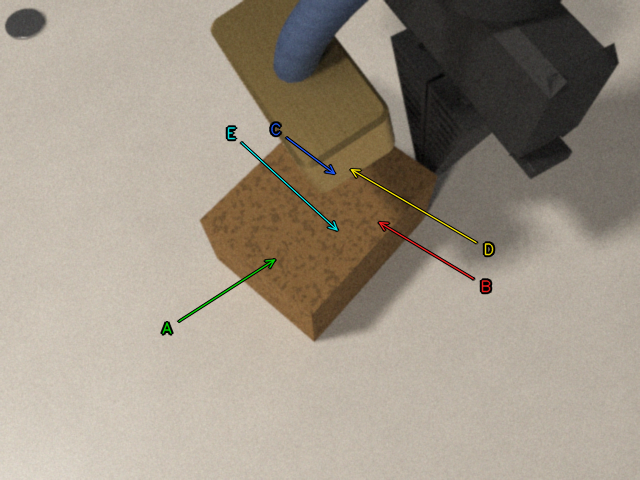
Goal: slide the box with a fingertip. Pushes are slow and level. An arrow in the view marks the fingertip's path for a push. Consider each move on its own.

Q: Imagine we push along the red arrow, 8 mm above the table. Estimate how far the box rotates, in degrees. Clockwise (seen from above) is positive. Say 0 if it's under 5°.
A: -21

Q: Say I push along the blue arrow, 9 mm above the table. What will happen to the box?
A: It slides, and turns clockwise by about 25° (seen from above).
